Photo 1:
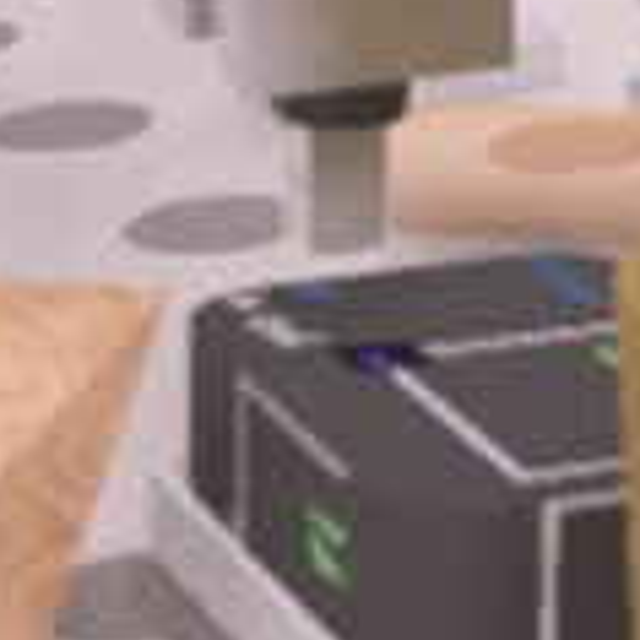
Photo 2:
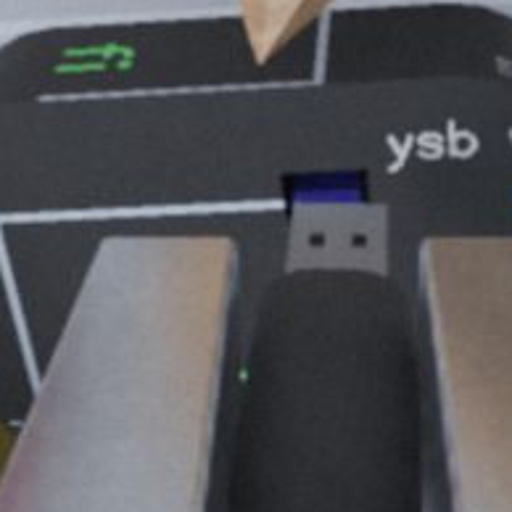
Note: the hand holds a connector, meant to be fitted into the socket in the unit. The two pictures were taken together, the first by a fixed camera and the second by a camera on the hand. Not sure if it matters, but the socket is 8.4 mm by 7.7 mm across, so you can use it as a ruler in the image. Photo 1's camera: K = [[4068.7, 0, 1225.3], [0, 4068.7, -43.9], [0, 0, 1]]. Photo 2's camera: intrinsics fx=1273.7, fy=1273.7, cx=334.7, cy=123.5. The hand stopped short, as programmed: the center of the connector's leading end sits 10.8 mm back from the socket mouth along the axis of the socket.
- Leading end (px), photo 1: (336, 241)
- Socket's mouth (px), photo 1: (383, 356)
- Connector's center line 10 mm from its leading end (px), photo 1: (338, 134)
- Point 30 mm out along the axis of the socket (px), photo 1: (387, 36)
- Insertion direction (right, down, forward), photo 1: [-0.06, 0.97, 0.23]
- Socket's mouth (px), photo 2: (327, 205)
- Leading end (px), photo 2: (340, 236)
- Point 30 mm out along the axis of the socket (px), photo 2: (310, 422)
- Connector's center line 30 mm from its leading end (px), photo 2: (325, 494)
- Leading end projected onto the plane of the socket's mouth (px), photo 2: (344, 170)
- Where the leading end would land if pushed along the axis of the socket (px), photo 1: (335, 355)
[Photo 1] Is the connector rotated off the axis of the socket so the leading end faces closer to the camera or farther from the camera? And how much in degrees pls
0 degrees
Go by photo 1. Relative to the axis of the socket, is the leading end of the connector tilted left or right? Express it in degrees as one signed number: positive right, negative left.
0
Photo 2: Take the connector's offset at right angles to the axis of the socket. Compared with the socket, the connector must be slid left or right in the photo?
Left
